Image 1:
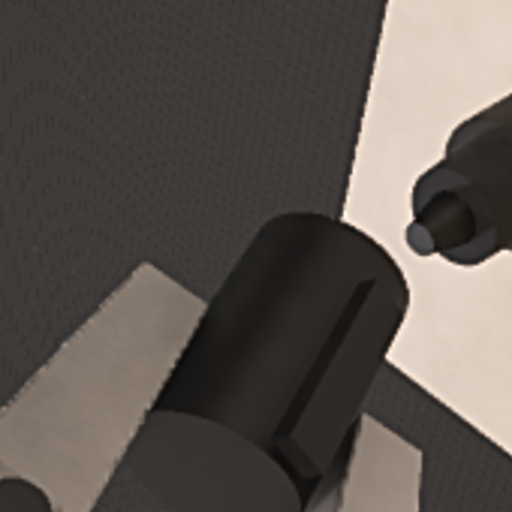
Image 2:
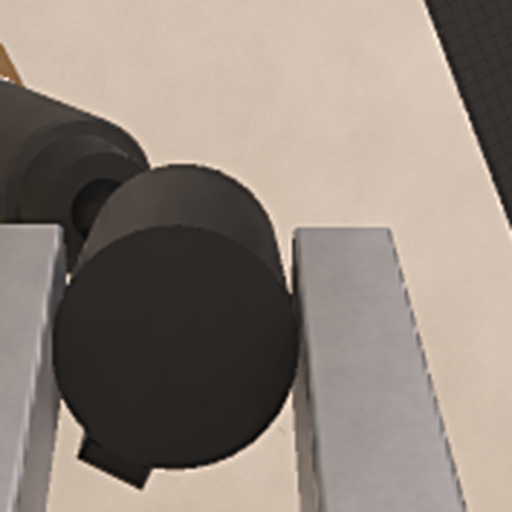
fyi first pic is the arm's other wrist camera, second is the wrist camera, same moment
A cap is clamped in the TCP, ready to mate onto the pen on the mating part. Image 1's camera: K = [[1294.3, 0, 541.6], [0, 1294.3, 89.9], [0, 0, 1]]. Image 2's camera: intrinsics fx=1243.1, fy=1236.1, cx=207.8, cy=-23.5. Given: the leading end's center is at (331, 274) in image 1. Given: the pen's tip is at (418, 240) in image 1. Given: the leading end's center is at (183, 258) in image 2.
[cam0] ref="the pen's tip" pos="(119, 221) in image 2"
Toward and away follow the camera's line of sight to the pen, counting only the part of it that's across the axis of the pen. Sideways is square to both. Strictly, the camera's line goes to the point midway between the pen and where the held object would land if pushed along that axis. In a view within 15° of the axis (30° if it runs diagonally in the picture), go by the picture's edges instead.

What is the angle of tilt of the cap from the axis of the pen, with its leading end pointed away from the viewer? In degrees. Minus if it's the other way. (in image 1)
4

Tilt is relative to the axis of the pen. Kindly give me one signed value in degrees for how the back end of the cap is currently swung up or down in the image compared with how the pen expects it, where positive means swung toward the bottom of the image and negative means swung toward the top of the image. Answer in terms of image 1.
+21°

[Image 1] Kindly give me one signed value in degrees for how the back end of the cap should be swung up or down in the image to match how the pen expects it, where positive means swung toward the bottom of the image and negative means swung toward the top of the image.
-21°
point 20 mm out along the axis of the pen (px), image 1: (306, 315)
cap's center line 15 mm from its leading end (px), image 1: (273, 371)
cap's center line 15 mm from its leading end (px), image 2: (179, 298)
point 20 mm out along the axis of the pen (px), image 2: (180, 260)
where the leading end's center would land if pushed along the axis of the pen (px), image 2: (138, 229)
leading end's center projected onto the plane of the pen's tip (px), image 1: (412, 221)

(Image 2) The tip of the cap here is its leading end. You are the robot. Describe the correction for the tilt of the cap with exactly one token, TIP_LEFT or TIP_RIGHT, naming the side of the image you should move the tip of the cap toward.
TIP_LEFT

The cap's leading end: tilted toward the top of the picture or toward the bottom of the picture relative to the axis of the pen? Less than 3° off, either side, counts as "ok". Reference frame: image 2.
ok
